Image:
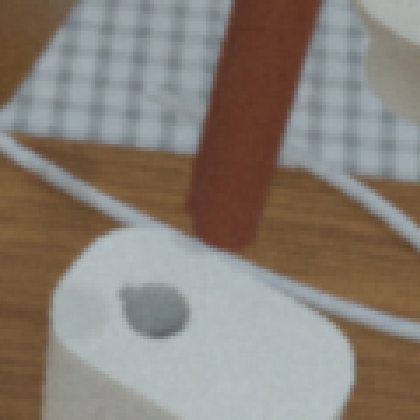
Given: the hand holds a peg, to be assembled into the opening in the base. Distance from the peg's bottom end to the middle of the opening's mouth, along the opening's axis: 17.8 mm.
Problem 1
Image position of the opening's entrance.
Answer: [156, 309]
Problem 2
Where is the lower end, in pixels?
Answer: [224, 227]
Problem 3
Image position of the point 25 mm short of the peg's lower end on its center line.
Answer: [250, 128]
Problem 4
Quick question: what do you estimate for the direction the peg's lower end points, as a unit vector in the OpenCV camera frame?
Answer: [-0.06, 0.60, 0.80]
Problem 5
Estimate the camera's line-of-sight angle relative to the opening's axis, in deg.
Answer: 34°
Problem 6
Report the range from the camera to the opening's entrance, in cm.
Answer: 30.9 cm
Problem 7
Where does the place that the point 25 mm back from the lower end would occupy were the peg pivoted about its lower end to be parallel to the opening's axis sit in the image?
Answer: [245, 128]
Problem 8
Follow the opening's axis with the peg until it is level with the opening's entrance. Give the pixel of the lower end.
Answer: [211, 290]
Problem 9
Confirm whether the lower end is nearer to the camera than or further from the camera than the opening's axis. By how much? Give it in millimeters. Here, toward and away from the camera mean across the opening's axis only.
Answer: further, 5.8 mm
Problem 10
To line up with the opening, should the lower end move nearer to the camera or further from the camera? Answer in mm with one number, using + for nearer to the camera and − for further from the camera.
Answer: 5.8
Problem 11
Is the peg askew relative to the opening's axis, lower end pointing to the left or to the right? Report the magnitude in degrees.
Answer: left, 2°
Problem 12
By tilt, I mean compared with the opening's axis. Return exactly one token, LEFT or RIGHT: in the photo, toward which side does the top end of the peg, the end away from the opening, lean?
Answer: RIGHT
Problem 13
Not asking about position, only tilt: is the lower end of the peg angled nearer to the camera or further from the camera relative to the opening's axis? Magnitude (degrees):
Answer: nearer, 1°
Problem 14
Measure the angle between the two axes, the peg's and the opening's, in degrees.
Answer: 2°
